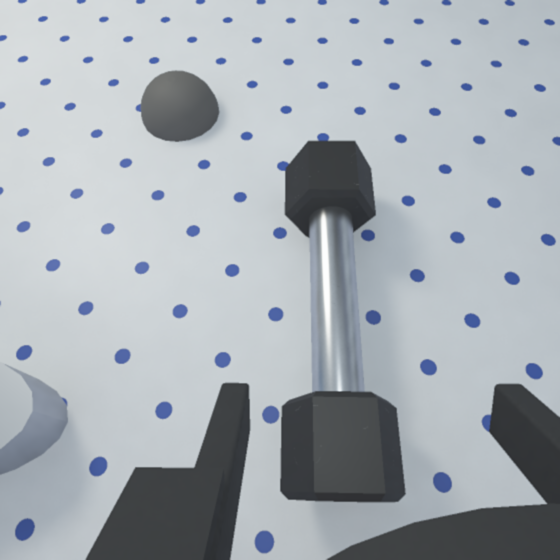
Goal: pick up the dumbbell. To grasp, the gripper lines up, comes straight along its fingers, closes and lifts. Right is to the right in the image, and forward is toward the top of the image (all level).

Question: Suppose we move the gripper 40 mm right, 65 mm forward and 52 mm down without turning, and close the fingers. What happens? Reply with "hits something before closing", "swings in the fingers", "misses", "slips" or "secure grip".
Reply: hits something before closing
